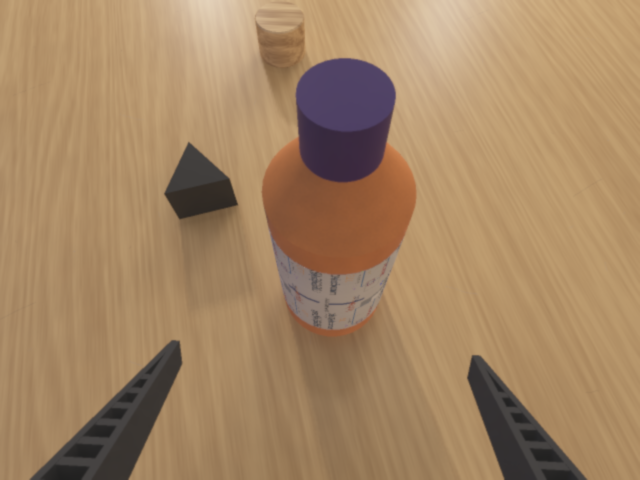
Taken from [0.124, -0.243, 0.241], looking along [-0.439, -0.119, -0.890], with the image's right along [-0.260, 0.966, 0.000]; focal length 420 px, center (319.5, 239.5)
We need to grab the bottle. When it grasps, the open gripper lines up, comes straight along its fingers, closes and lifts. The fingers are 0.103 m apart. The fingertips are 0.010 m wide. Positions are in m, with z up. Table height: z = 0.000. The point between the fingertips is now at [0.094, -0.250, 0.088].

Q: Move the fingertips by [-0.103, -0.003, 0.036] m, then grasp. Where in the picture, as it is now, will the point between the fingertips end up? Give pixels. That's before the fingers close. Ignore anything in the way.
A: [385, 77]

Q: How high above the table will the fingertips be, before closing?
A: 0.124 m

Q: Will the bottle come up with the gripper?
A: Yes

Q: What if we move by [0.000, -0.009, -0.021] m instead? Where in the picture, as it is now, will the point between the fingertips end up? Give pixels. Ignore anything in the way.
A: [302, 363]

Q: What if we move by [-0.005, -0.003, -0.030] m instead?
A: [319, 359]
